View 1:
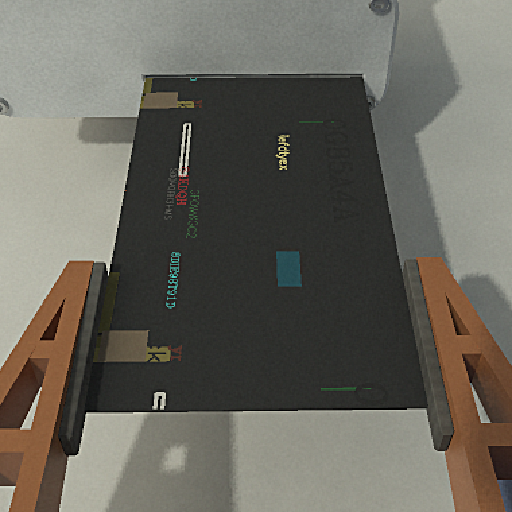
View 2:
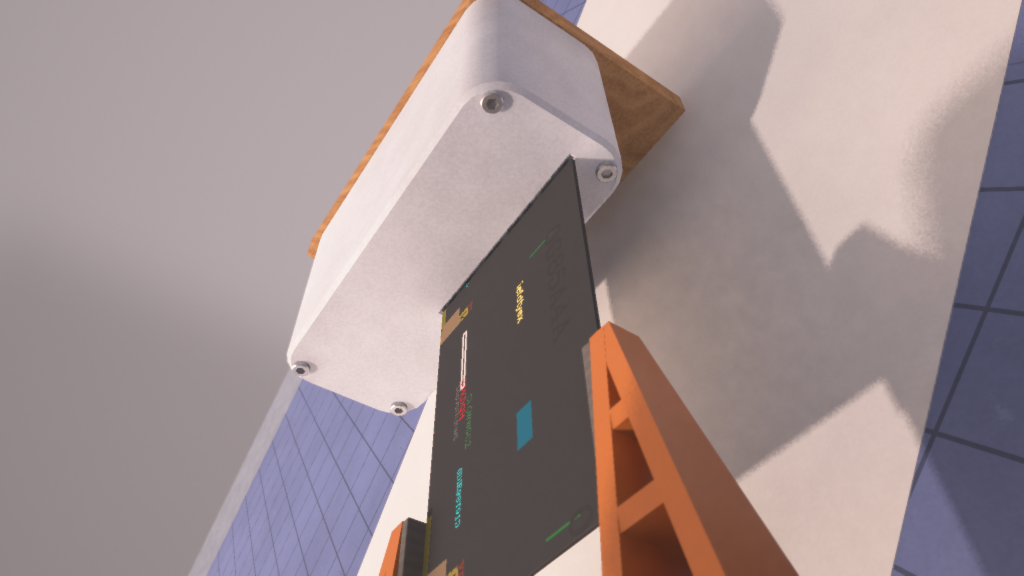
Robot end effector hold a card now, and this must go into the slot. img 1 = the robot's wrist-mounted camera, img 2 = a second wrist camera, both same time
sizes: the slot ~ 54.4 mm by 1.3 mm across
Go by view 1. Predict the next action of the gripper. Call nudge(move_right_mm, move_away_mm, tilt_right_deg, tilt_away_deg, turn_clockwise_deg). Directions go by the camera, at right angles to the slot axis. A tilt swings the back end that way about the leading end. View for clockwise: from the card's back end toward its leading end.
nudge(-0.1, -0.1, 0, 0, 0)
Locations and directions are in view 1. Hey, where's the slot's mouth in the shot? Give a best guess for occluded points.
(254, 77)
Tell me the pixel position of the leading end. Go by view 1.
(254, 78)
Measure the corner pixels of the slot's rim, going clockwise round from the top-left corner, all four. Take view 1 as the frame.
(148, 76), (359, 75), (358, 79), (149, 80)
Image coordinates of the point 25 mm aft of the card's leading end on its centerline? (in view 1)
(254, 146)
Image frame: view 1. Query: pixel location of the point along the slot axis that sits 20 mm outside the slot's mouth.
(254, 131)
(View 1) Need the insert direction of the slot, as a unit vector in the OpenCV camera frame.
[-0.01, -0.65, 0.76]
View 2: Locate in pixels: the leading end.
(503, 242)
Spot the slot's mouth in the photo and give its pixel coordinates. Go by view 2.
(502, 241)
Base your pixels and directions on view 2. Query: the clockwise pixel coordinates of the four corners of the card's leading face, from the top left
(567, 162), (570, 164), (448, 310), (445, 309)
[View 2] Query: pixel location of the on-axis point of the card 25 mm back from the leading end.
(504, 314)
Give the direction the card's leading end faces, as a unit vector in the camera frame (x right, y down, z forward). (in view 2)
[-0.01, -0.65, 0.76]
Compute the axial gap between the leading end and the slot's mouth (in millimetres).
0.2
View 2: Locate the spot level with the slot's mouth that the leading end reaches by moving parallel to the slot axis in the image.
(503, 241)
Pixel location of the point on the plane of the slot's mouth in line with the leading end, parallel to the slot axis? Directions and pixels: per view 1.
(254, 78)
